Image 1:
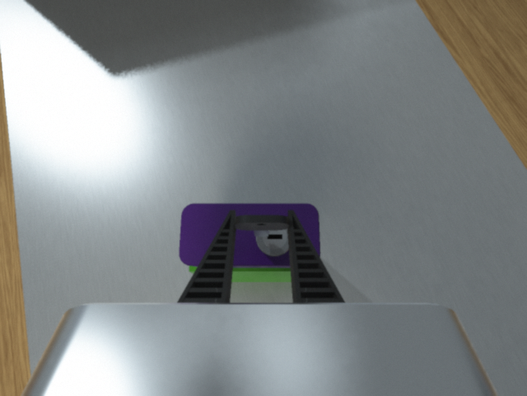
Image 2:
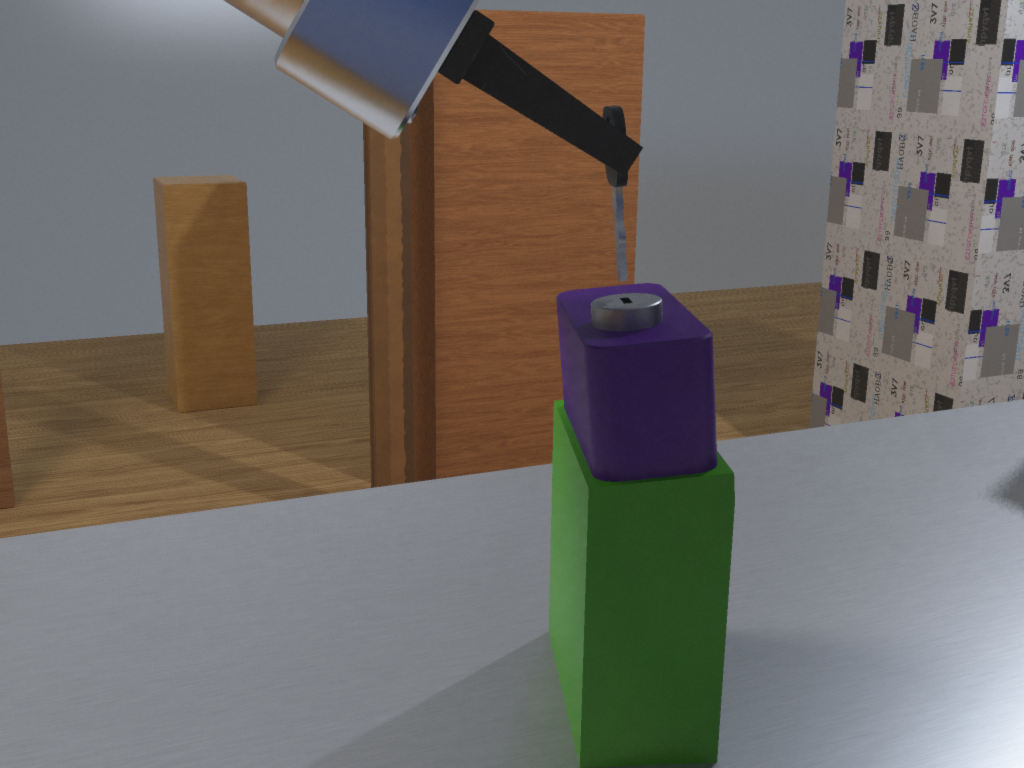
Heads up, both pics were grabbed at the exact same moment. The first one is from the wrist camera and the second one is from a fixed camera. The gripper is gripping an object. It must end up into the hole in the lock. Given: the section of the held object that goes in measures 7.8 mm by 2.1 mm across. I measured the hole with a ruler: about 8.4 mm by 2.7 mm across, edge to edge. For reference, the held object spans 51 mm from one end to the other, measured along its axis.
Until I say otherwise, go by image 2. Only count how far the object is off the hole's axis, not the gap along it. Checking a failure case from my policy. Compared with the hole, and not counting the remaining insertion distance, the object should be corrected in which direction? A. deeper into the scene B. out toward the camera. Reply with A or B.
B
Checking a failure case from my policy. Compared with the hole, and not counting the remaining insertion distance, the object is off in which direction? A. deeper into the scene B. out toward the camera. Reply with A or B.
A
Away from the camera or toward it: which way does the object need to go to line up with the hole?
toward
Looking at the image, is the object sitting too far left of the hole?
Yes
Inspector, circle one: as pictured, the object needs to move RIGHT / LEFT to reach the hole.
Right
